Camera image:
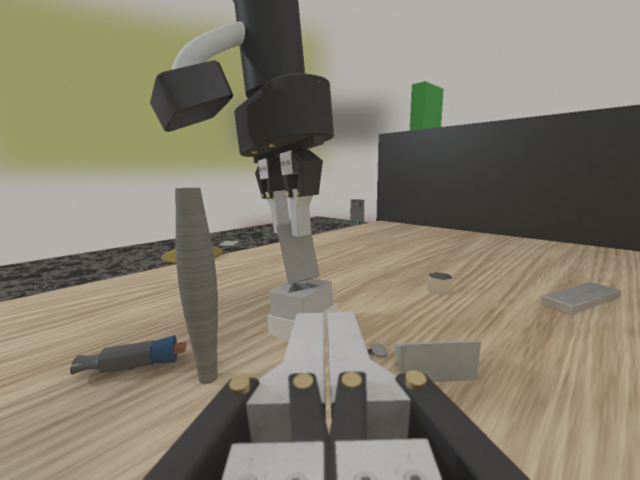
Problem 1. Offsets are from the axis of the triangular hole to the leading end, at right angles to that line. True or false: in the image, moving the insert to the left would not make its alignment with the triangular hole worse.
True

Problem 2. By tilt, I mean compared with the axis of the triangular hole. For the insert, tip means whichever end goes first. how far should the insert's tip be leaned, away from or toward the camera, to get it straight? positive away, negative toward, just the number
+6°

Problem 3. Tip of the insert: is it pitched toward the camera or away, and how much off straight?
Toward, 6°

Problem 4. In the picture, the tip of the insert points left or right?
right

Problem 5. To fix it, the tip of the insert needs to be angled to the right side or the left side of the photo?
It needs to be angled to the left side.

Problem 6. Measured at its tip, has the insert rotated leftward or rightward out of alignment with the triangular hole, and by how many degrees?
Rightward, 5°
